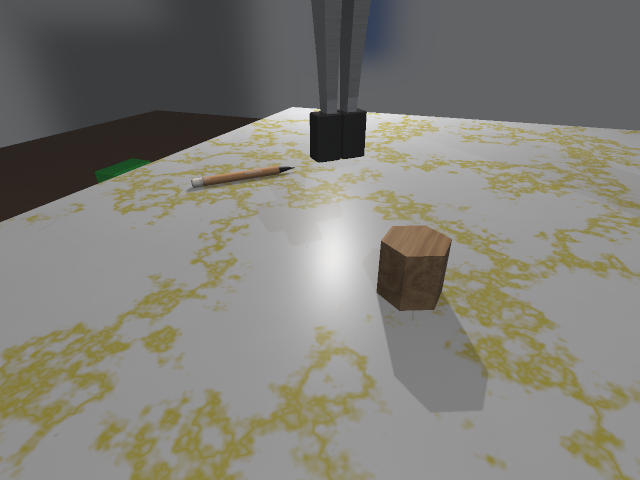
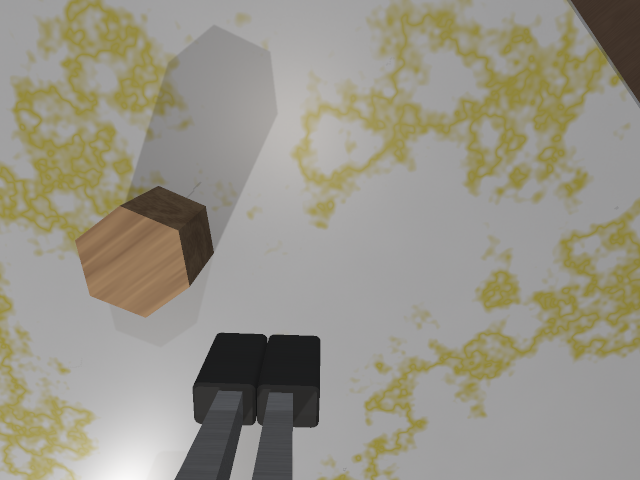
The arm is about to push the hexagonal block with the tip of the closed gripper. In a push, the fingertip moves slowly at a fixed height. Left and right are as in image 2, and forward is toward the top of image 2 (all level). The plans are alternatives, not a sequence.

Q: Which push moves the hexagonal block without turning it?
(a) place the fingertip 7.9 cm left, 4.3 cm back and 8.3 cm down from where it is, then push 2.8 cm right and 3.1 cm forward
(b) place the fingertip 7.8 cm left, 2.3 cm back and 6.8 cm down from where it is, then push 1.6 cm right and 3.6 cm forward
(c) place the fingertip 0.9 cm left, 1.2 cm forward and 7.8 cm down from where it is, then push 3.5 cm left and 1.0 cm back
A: (c)

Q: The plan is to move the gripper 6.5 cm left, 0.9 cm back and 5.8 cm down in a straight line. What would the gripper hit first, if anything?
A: The hexagonal block

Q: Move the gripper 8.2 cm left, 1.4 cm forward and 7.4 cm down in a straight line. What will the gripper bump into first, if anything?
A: The hexagonal block
